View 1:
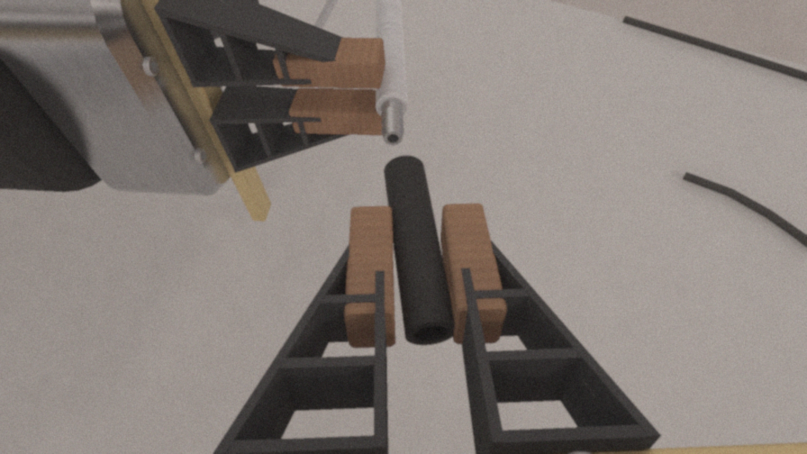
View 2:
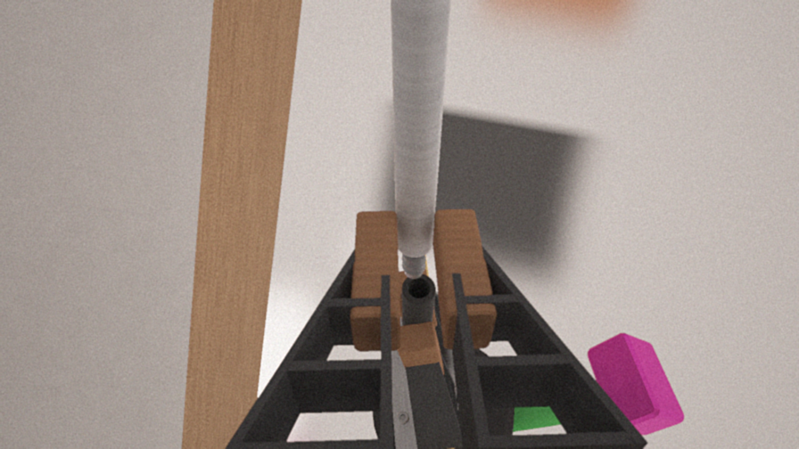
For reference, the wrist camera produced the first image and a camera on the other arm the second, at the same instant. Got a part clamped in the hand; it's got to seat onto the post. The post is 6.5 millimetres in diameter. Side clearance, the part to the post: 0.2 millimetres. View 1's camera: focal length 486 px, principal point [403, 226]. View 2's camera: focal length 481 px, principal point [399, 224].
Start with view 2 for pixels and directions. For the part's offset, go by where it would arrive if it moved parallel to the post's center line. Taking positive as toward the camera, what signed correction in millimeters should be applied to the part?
+3 mm
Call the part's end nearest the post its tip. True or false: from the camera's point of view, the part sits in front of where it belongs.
False
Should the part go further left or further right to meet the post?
left
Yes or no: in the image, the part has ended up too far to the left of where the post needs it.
No
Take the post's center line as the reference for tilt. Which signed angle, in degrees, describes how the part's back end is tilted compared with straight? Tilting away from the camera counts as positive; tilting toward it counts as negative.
+5°
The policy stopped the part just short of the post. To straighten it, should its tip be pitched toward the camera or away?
Its tip should be pitched away from the camera.
